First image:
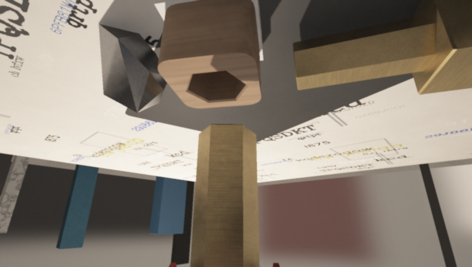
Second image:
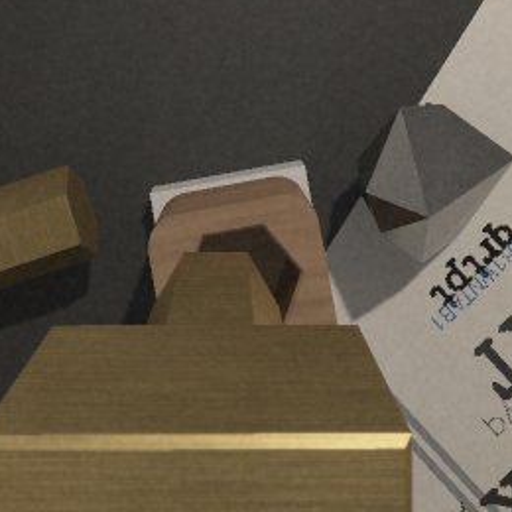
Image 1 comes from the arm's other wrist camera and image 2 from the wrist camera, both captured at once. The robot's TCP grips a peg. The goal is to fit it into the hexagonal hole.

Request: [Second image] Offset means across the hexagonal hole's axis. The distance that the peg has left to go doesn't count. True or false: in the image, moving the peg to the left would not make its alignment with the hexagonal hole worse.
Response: False
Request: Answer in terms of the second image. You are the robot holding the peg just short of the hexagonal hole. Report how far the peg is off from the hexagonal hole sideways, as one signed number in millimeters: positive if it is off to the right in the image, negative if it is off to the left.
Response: -7 mm
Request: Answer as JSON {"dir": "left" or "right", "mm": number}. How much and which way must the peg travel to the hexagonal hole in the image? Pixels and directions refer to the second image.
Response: {"dir": "right", "mm": 7}
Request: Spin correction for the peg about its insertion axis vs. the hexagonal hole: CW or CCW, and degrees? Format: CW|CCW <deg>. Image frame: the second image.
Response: CCW 10
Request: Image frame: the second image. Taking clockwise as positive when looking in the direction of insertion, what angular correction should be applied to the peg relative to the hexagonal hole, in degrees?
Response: -10°
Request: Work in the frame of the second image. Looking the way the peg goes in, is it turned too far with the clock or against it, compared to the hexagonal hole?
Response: With it
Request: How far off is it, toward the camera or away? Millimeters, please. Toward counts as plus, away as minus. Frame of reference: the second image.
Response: +3 mm
